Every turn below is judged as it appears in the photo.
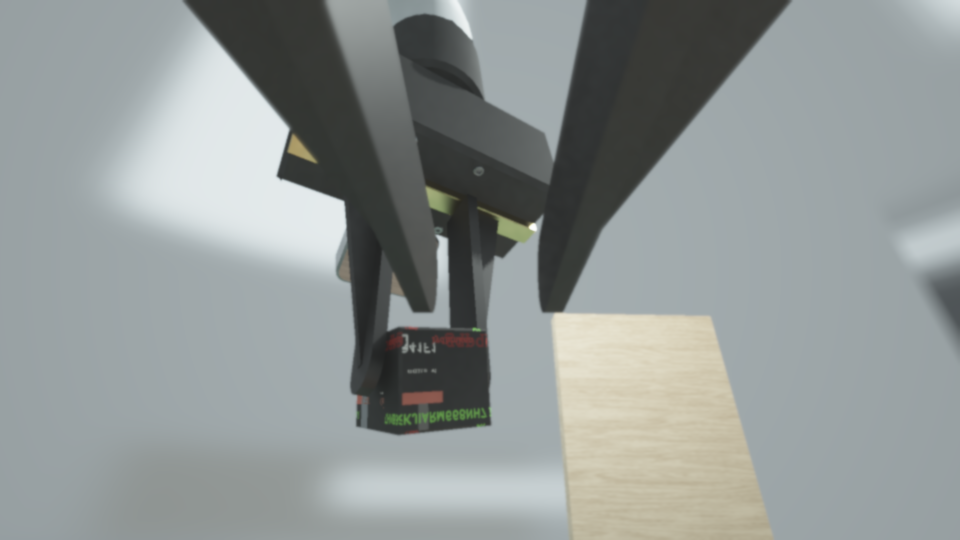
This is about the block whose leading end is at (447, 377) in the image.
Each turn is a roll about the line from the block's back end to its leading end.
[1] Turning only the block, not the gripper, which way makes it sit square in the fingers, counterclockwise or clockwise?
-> clockwise

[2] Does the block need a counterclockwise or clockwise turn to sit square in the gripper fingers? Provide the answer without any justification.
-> clockwise
